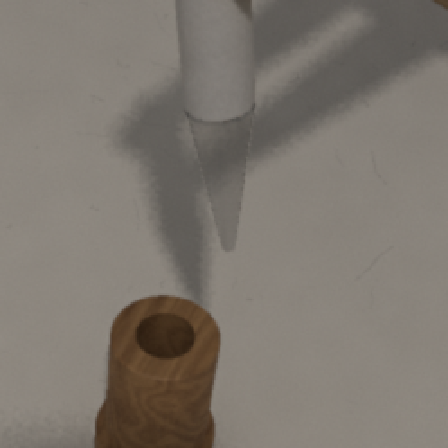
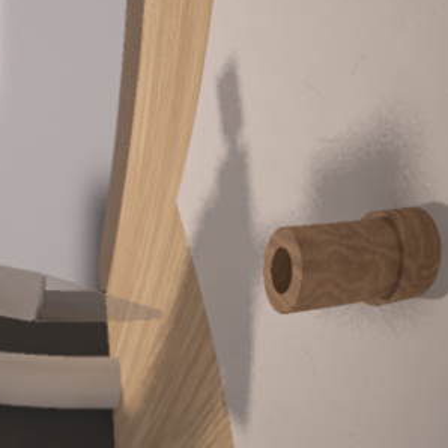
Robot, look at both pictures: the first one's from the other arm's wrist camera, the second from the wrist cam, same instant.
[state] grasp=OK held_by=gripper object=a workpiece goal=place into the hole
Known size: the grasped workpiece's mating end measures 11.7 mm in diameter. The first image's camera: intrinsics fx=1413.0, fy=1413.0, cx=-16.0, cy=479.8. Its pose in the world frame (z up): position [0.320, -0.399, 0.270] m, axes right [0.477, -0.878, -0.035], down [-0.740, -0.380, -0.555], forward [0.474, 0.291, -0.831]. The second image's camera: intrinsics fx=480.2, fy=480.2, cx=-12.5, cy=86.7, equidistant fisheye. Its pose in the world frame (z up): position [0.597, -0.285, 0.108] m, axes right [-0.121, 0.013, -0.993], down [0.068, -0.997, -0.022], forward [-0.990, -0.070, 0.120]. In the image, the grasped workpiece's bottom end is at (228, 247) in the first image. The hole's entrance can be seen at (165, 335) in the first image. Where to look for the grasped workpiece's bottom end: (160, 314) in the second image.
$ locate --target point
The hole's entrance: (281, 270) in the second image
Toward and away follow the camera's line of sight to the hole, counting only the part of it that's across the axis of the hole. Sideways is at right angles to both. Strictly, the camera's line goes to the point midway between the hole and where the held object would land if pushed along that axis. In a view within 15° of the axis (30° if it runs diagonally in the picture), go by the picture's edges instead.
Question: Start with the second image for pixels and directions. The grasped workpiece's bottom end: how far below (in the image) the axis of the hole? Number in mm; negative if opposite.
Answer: 8.9
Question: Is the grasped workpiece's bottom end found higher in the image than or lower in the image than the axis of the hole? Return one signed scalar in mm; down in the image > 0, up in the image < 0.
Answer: 8.9
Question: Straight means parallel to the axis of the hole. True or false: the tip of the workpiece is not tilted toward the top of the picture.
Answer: True
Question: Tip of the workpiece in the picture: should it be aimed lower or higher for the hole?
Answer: higher
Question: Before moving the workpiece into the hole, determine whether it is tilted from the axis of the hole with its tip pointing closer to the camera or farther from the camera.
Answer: farther
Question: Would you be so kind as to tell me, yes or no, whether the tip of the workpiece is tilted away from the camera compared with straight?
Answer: Yes
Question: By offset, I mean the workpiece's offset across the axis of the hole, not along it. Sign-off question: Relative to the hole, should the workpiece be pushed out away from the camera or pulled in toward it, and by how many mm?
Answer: In toward the camera, 5.2 mm
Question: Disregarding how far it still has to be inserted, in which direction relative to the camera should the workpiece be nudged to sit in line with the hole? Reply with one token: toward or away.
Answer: toward
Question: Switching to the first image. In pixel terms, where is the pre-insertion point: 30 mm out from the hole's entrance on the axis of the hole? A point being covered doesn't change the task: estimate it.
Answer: (176, 231)
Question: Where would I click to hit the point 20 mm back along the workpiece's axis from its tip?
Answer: (223, 157)
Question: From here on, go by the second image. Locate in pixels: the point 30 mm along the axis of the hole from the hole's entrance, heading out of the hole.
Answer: (170, 277)
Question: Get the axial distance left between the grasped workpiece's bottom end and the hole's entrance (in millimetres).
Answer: 31.0
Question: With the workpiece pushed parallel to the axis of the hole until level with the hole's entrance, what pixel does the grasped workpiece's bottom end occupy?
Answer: (272, 306)
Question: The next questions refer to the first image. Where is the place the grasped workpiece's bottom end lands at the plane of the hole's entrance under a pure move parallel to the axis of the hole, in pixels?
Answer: (212, 354)
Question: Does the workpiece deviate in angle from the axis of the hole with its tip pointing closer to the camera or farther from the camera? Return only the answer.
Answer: closer
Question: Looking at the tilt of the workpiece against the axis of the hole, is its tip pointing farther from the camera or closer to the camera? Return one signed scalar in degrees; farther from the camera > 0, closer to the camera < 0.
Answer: -6.4
